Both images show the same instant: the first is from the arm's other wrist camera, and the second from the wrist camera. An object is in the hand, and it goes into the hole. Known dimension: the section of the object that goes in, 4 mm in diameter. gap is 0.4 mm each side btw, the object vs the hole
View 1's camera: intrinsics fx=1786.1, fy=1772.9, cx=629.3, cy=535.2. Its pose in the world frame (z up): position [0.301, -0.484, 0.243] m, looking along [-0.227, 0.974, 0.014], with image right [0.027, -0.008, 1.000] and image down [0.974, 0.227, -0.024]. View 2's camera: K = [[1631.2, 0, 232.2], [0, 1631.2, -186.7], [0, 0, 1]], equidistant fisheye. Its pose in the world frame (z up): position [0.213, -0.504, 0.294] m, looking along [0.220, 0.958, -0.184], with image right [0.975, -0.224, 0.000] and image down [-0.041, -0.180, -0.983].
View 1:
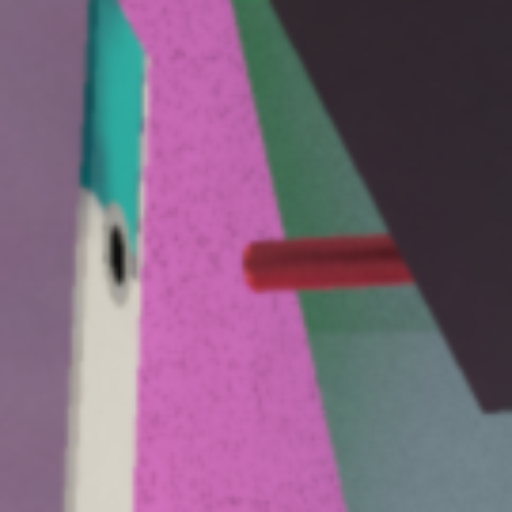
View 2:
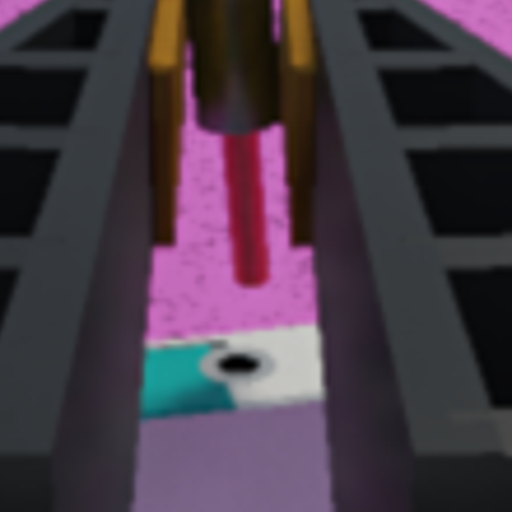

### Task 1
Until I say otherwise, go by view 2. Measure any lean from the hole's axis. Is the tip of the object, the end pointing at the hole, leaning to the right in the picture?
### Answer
Yes
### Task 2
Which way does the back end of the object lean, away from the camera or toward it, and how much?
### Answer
Away from the camera, 3 degrees.
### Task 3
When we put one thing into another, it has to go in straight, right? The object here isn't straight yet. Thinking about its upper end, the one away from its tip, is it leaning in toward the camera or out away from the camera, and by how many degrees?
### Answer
Out away from the camera, 3 degrees.
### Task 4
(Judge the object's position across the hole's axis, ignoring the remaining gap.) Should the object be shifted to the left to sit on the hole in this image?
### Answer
Yes
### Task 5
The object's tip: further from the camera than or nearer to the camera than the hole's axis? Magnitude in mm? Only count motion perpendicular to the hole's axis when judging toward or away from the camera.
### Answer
0.0 mm
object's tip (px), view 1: (245, 267)
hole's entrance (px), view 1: (117, 255)
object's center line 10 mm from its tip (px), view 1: (377, 260)
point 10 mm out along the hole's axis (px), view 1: (248, 252)
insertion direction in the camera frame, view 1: [-1.00, 0.02, -0.01]
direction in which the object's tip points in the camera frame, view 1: [-0.99, 0.07, -0.10]
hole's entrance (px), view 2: (238, 365)
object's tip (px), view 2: (252, 283)
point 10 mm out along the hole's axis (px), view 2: (238, 282)
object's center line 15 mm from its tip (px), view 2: (241, 148)
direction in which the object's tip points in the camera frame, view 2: [0.08, 0.99, 0.13]
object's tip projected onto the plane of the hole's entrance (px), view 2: (252, 365)
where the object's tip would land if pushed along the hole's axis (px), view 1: (115, 270)
